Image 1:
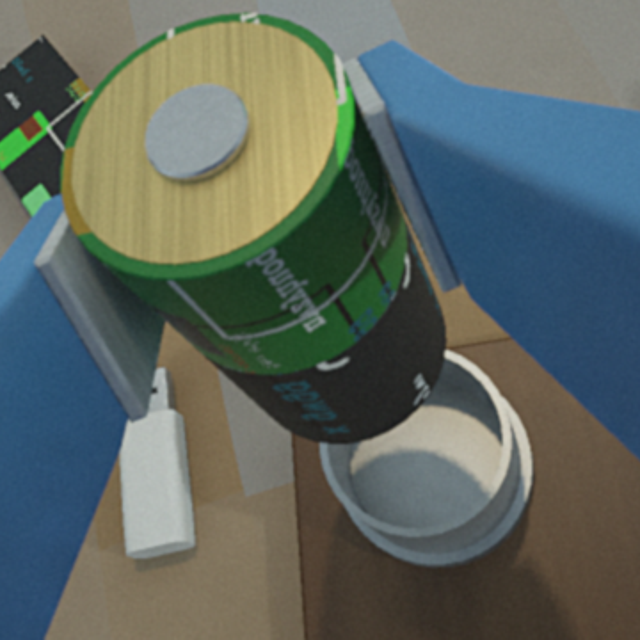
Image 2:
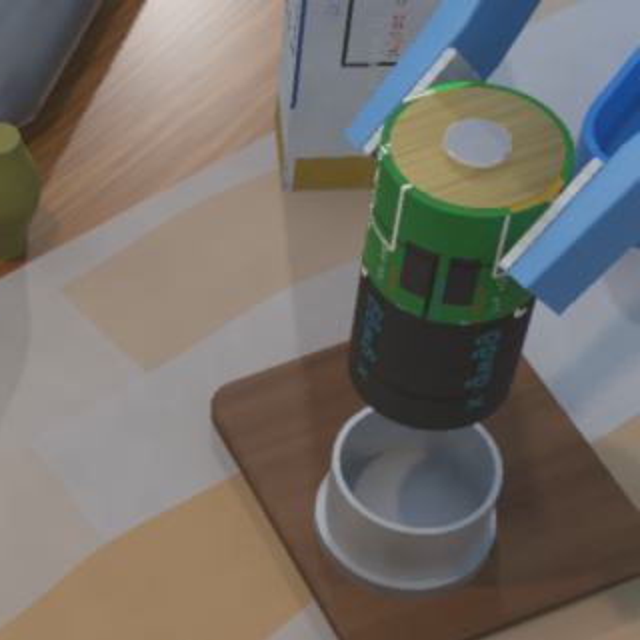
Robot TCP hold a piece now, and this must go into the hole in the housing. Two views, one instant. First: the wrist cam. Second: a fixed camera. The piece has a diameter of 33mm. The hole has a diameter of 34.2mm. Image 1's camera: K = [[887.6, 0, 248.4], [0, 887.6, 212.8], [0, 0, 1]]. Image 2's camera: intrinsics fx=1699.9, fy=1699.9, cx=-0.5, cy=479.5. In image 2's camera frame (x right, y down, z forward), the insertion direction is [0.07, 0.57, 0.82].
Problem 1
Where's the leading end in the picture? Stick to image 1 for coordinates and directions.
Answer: (342, 342)

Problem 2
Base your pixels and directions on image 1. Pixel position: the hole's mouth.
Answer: (411, 436)

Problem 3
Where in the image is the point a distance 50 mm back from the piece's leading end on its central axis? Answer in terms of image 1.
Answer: (235, 187)

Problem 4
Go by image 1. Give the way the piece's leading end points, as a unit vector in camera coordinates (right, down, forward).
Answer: [0.33, 0.47, 0.82]

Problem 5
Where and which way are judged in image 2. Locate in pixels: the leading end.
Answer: (429, 366)

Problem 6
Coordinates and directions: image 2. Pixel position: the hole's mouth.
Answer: (417, 463)

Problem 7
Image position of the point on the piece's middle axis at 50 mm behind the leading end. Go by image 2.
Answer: (467, 191)

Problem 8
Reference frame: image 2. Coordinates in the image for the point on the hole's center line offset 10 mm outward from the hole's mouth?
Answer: (423, 437)

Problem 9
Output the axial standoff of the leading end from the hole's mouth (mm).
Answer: 40 mm

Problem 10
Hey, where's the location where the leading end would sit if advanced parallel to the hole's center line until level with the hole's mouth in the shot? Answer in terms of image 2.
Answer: (403, 479)

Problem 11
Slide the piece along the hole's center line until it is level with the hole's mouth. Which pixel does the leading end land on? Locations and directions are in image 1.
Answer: (395, 414)

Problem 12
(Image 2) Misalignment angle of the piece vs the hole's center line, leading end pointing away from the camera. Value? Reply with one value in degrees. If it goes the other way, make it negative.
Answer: 0

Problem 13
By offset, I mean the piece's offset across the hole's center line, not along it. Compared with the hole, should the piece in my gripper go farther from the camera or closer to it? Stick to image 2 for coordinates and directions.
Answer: It should go farther from the camera.

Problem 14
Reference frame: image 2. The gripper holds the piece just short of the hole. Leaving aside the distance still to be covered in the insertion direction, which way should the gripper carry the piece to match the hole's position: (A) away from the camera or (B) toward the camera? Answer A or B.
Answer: A
